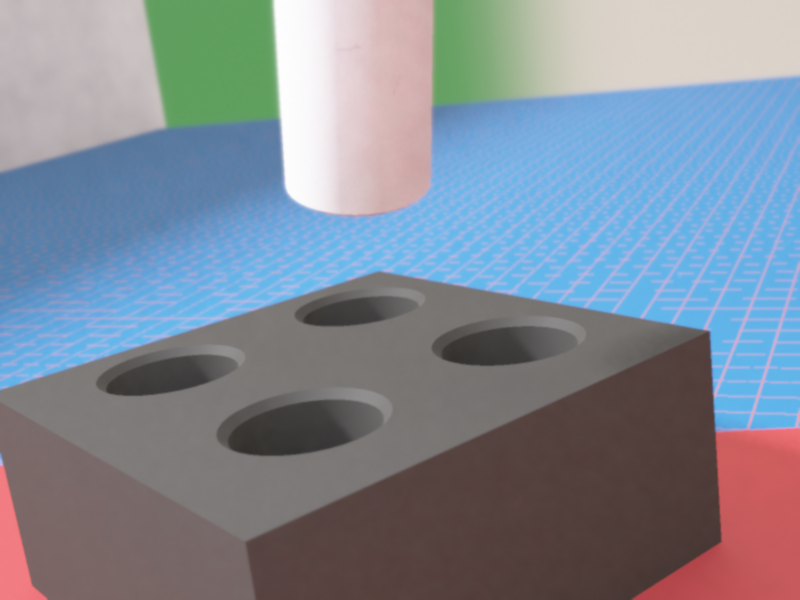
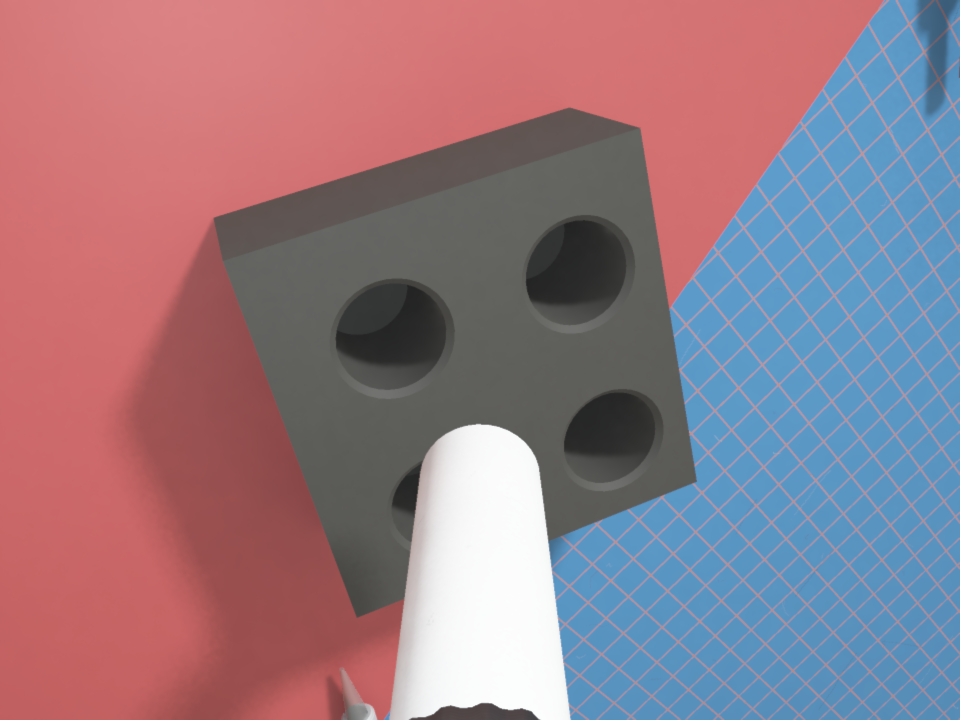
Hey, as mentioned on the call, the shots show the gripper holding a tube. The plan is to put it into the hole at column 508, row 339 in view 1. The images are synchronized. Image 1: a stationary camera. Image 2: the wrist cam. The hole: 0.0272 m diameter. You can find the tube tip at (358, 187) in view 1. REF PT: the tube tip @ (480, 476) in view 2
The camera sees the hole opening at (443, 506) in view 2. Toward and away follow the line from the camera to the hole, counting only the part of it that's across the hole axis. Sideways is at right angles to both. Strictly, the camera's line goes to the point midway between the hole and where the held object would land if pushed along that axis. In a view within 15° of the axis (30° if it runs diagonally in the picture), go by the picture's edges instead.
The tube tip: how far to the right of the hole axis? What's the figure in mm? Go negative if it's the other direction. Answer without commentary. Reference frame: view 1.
-24.5

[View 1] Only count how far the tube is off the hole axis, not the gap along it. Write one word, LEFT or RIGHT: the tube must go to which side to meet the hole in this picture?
RIGHT

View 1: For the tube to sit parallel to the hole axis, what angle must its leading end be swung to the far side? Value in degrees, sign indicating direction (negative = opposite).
-16

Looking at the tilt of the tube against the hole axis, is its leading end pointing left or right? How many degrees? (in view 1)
7° left

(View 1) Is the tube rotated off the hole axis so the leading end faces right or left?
Left

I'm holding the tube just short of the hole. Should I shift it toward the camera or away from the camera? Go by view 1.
I should shift it away from the camera.
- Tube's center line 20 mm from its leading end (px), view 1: (356, 80)
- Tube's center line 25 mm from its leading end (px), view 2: (480, 538)
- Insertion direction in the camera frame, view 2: [-0.30, -0.35, 0.89]
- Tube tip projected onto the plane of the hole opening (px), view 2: (436, 410)
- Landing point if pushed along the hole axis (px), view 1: (384, 375)
